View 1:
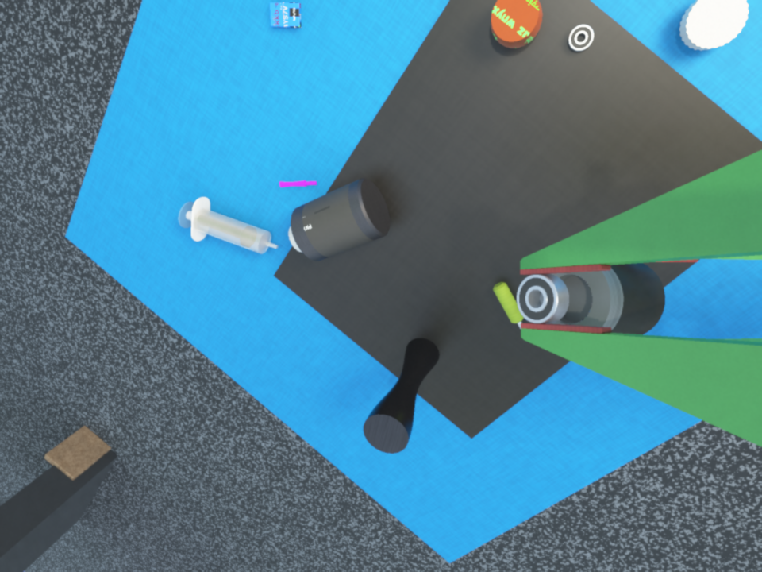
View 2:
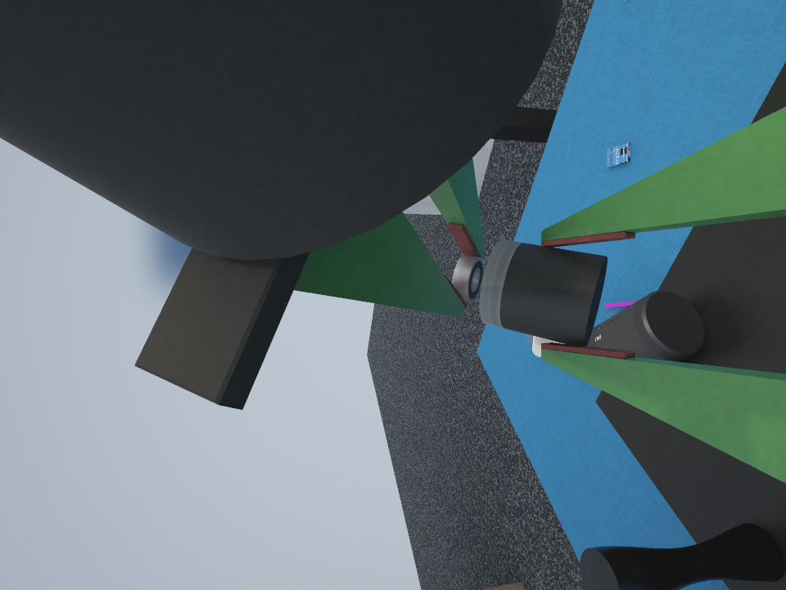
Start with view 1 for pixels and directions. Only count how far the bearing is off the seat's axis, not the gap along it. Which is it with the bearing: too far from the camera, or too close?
Too far from the camera, 2 mm.

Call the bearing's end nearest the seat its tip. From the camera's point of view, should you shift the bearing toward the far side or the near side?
The near side

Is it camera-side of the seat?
No.
